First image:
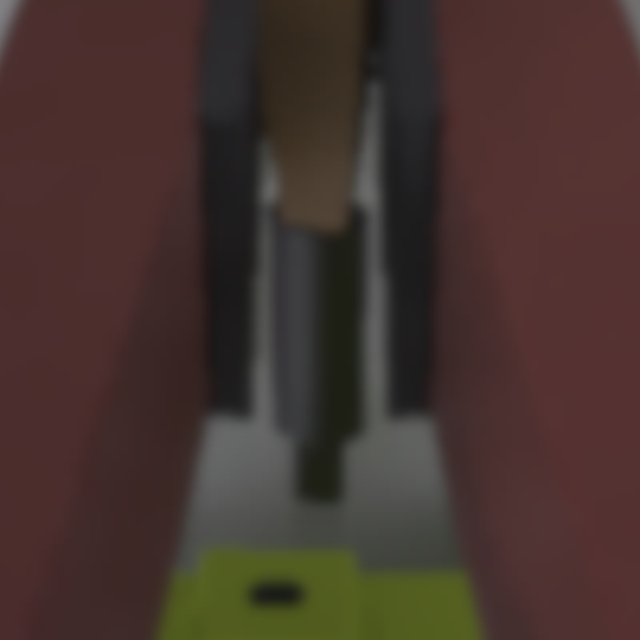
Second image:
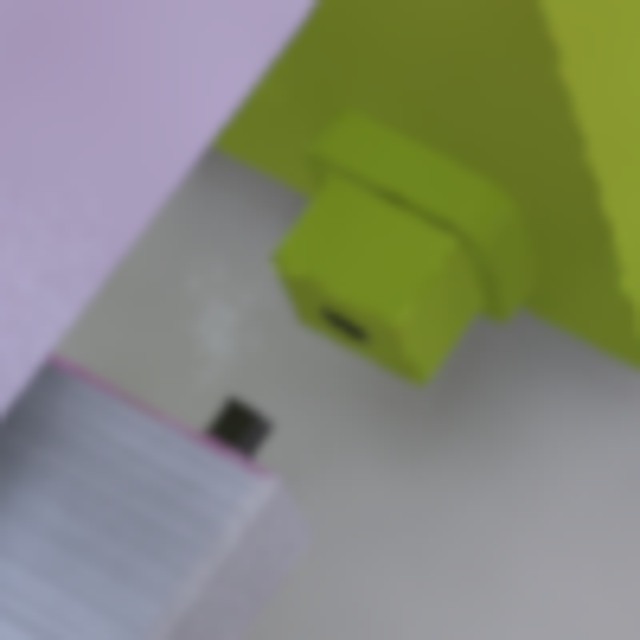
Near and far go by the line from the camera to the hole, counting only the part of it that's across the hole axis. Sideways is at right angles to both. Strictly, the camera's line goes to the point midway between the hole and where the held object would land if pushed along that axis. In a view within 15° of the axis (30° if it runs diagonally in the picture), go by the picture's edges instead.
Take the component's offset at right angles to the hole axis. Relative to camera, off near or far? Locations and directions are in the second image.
Far
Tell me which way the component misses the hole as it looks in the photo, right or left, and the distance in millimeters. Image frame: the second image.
Left, 2 millimeters
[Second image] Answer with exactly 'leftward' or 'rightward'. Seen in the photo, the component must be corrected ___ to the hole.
rightward
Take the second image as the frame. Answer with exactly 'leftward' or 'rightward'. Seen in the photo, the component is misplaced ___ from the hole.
leftward
